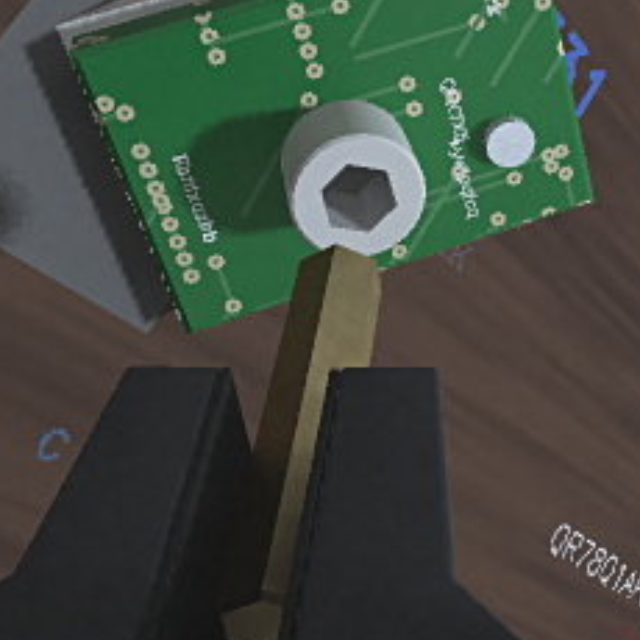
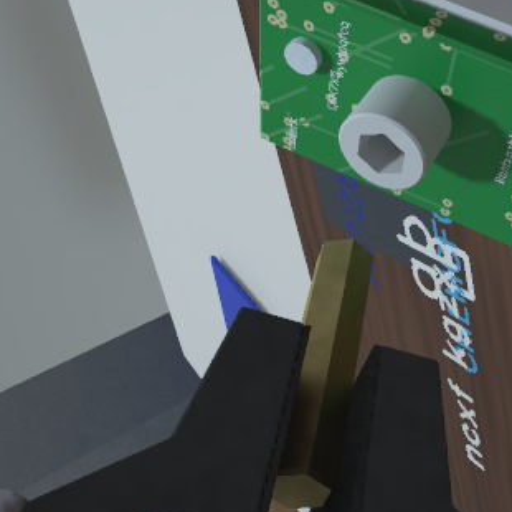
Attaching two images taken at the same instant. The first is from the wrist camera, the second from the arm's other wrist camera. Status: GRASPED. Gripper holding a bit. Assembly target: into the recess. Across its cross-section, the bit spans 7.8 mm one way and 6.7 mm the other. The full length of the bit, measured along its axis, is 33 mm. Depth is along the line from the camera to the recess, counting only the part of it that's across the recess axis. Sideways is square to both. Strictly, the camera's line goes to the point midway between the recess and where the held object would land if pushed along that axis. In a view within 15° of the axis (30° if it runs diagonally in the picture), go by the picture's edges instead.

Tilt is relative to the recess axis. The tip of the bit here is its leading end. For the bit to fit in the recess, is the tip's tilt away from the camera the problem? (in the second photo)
Yes
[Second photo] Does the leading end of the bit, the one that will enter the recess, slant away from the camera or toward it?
away
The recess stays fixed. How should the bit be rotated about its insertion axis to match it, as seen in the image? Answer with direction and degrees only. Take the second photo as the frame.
counterclockwise 10 degrees
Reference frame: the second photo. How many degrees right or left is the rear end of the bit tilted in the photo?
15° right.
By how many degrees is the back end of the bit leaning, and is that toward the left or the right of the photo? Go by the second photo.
15°, toward the right.
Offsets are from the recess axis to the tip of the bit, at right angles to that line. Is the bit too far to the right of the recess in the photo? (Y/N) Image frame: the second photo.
Y
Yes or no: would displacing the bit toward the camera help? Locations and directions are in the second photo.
Yes
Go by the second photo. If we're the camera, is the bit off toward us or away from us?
away from us
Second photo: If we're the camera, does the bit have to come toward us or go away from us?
toward us
